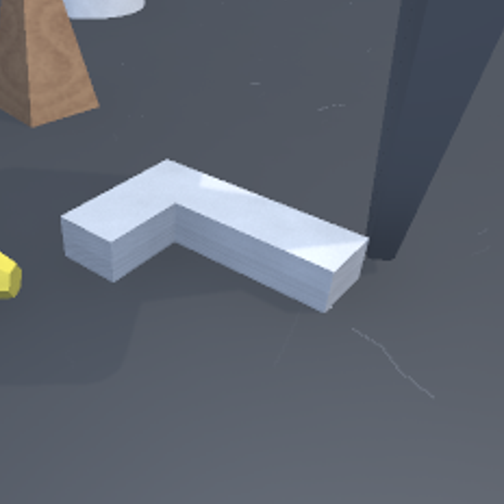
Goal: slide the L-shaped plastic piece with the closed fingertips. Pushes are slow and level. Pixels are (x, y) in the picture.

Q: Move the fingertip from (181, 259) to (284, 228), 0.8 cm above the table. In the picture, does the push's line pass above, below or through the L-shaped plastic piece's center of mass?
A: Below it

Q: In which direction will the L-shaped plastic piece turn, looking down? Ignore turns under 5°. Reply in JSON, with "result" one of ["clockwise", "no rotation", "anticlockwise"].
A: {"result": "anticlockwise"}
